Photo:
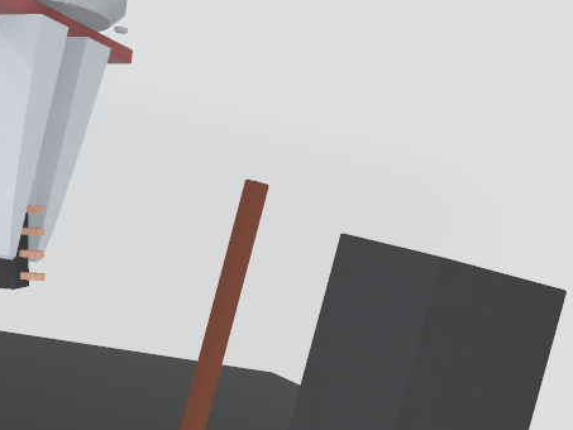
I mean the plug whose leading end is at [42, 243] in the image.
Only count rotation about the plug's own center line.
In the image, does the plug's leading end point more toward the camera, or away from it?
toward
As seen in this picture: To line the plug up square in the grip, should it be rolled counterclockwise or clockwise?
clockwise
